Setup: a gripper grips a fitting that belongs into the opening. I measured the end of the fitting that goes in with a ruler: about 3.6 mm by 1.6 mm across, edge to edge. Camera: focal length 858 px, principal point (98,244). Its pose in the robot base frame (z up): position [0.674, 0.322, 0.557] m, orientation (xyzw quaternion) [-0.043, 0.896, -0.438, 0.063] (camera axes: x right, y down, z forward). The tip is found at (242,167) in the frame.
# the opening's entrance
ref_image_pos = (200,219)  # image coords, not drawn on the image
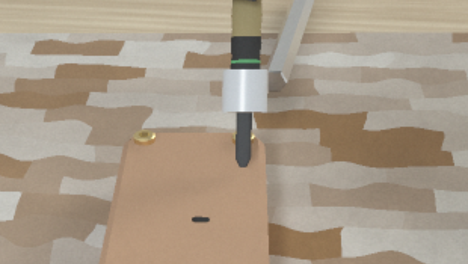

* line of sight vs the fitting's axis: 88°
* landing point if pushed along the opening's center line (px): (242,173)

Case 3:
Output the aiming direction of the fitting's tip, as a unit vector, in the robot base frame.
[0.00, 0.51, -0.86]

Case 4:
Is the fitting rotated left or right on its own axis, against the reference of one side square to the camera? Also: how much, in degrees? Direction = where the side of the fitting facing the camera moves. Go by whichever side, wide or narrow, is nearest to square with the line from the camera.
Unclear from this view: probably between 10° left and 27° right. A closer look or another angle would help.

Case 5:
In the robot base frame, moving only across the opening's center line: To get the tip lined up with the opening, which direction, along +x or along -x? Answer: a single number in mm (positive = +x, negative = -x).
9.1

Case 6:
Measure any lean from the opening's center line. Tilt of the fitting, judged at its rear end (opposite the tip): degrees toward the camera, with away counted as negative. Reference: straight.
-30°

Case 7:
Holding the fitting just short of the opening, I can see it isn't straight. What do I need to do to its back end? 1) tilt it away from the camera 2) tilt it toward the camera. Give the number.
2

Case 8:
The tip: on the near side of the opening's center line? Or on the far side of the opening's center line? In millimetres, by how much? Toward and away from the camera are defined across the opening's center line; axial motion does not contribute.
far side, 18.7 mm

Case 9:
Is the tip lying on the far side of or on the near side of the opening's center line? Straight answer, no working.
far side
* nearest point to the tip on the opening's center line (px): (200,213)

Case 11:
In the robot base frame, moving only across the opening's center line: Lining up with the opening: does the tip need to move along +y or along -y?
+y

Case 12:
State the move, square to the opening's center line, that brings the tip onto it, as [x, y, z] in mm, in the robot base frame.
[9.1, 18.8, 0.0]
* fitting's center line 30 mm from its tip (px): (246,36)
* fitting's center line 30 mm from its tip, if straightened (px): (246,48)

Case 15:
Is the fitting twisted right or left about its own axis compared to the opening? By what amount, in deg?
Can't tell exactly from this view: somewhere between 13° left and 24° right. A closer look or another angle would help.
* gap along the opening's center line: 1.8 mm
